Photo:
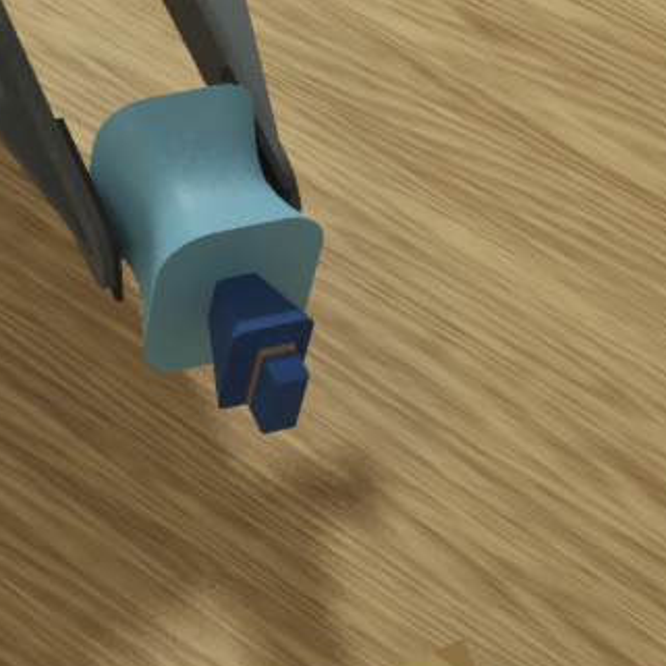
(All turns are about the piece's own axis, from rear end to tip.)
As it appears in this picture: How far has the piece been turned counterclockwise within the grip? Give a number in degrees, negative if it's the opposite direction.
-9
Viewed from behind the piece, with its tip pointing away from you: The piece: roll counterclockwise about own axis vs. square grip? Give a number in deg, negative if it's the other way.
+9
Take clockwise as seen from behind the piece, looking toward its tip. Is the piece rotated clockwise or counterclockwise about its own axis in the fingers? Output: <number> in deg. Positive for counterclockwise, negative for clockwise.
+9
